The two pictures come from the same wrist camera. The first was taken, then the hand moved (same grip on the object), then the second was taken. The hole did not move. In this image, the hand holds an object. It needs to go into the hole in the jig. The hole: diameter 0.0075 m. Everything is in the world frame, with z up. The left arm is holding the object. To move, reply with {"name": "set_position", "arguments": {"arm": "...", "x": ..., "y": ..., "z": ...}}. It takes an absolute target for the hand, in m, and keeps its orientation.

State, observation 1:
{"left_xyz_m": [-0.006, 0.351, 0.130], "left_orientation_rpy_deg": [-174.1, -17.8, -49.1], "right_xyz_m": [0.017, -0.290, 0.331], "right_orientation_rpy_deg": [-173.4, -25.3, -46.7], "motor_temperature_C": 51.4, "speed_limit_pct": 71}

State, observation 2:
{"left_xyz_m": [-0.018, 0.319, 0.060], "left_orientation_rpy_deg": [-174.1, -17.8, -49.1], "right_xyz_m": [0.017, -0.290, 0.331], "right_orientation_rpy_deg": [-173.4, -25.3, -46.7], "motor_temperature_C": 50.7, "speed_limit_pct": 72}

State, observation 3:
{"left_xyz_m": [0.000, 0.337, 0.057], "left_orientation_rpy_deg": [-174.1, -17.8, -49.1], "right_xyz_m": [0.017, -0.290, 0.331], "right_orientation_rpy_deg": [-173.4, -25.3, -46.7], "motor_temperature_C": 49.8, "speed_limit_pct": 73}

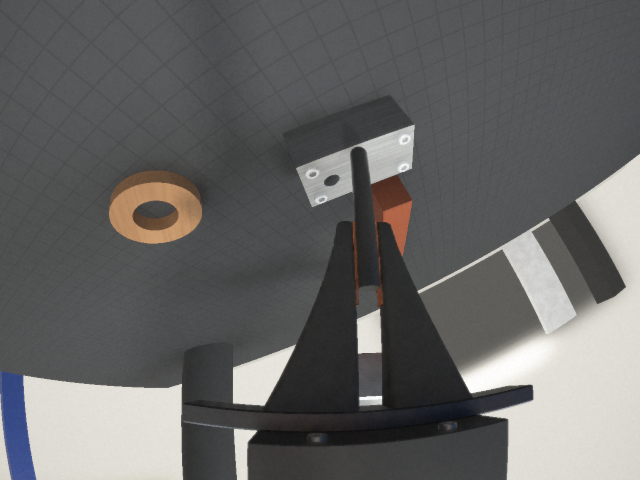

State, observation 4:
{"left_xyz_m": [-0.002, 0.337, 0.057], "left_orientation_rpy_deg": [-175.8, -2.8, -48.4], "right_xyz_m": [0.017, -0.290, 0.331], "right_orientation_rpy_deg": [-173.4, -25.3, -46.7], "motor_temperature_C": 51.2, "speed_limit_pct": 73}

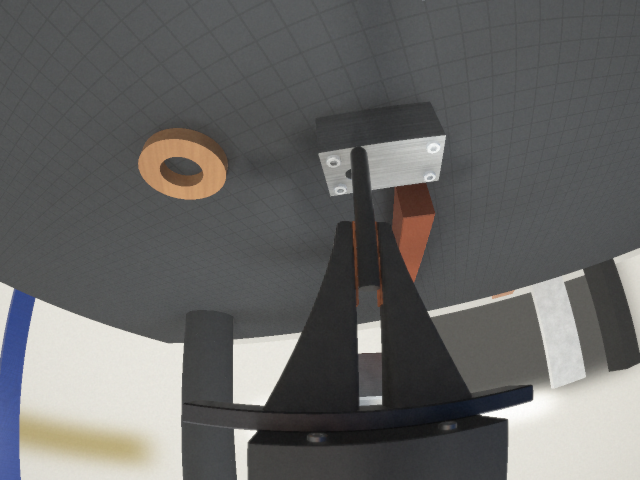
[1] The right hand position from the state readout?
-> [0.017, -0.290, 0.331]
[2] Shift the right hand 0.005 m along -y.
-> {"name": "set_position", "arguments": {"arm": "right", "x": 0.017, "y": -0.295, "z": 0.331}}
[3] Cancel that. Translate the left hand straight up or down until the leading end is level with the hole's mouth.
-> {"name": "set_position", "arguments": {"arm": "left", "x": -0.002, "y": 0.337, "z": 0.056}}
